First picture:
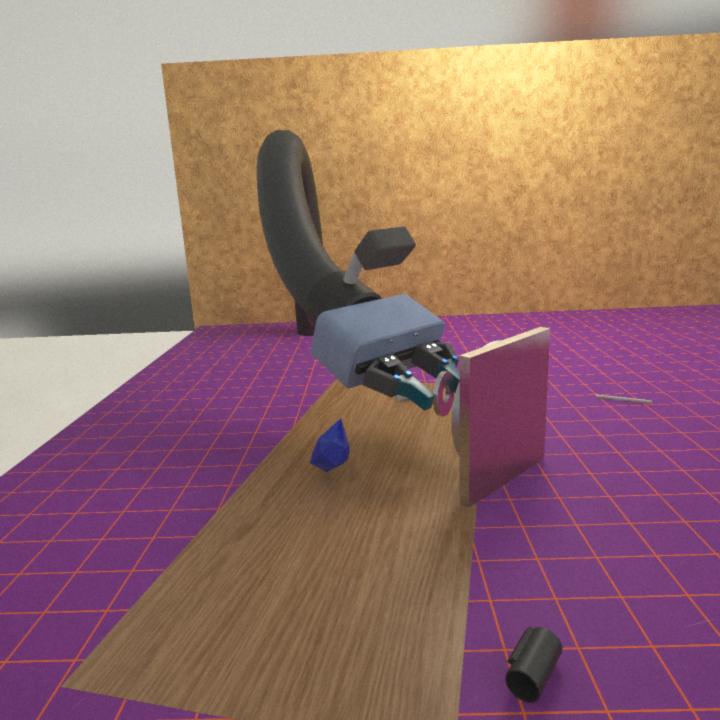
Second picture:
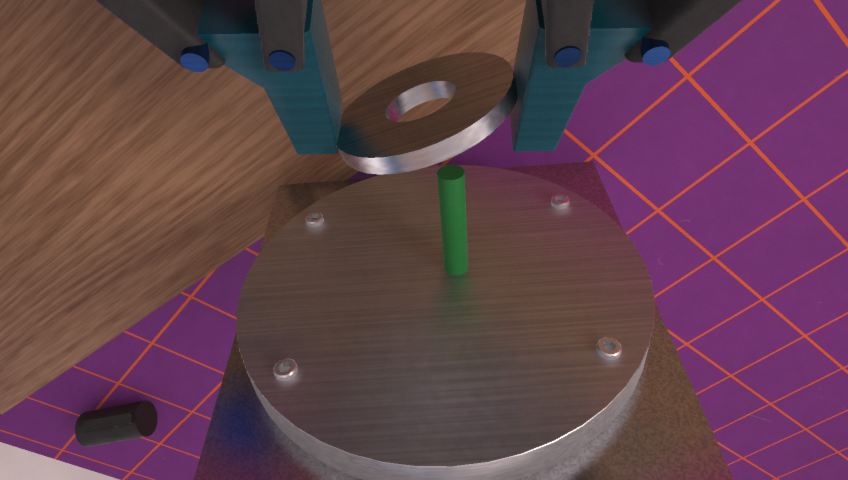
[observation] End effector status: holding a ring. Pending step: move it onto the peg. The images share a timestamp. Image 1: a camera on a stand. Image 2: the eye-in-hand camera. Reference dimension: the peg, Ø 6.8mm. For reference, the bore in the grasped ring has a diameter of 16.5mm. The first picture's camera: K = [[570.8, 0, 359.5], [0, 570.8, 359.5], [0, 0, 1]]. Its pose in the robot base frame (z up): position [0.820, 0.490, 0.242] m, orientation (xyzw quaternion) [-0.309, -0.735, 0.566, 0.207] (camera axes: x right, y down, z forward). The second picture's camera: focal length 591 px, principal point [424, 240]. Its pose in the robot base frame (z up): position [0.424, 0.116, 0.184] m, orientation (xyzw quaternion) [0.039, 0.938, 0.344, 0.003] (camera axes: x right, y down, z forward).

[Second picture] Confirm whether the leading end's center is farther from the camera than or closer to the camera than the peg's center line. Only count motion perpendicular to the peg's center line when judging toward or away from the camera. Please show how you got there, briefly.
The second picture: leading end at [427, 117], peg at [450, 172]
The first picture: leading end at [446, 394], peg at [464, 398]
Let g be the gap along the axis, d the offset away from the second picture's camera, and s the offset to the right in the second picture
s ≈ -4.7 mm
In the second picture it looks 12.4 mm out along the axis: 0.83 g + 0.56 d + 0.01 s = 12.4
In the first picture it looks -0.1 mm across the axis (down is positive): 0.91 d - 0.42 s = -0.1
Solving: g = 16.5 mm, d = -2.3 mm
=> Closer
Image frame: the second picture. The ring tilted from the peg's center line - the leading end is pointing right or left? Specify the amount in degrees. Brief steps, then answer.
Leading end at [427, 117]
10 mm back along its center line: [411, 78]
If it were straight, that would be at [423, 75]
The difference has a component of 12.7 px left
At about 4.68 px/mm, that's 12.7 / 4.68 = 2.7 mm
Its rear end leans asin(2.7 / 10) = 16° that way, so its leading end points right
=> Right, 16°
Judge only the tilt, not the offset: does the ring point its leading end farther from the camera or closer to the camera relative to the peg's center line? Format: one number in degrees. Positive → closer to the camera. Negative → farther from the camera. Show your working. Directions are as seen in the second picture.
Leading end at [427, 117]
10 mm back along its center line: [411, 78]
If it were straight, that would be at [423, 75]
The difference has a component of 0.5 px farther from the camera
At about 2.04 px/mm, that's 0.5 / 2.04 = 0.2 mm
Its rear end leans asin(0.2 / 10) = 1° that way, so its leading end points closer to the camera
=> +1
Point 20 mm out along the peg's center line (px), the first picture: [446, 394]
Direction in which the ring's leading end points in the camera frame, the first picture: [0.86, 0.08, -0.51]
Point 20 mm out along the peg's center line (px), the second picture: [446, 97]
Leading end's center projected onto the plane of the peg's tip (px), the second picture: [431, 178]
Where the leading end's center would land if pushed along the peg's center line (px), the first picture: [461, 397]
